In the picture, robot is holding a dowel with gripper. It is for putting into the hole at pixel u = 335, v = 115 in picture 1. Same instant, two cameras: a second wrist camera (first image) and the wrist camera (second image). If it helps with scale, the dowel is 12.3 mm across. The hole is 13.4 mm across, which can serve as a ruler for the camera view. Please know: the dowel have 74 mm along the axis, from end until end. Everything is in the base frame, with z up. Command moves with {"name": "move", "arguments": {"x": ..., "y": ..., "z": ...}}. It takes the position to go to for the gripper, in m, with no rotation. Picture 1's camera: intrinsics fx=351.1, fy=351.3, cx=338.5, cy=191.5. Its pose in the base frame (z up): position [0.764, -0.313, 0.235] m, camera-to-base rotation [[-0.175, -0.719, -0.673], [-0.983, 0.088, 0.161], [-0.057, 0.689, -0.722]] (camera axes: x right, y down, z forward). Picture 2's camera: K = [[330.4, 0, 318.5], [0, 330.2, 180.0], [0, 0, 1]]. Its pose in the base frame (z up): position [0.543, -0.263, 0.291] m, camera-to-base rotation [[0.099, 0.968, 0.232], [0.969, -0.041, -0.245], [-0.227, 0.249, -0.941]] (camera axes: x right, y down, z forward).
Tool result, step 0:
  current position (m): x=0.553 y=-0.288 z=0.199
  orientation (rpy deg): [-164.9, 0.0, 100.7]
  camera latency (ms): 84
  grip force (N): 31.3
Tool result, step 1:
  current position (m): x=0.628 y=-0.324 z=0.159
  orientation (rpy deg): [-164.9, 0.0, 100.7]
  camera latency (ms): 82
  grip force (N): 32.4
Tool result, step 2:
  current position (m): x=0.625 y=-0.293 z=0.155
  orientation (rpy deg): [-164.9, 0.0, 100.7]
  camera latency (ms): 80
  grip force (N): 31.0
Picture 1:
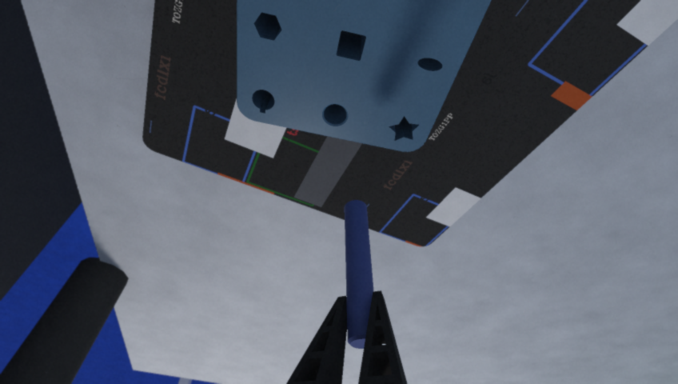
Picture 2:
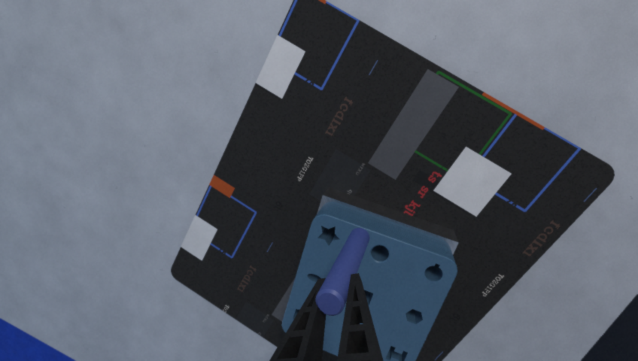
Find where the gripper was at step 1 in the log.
x=0.628 y=-0.324 z=0.159

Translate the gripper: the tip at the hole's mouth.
{"name": "move", "arguments": {"x": 0.658, "y": -0.285, "z": 0.113}}
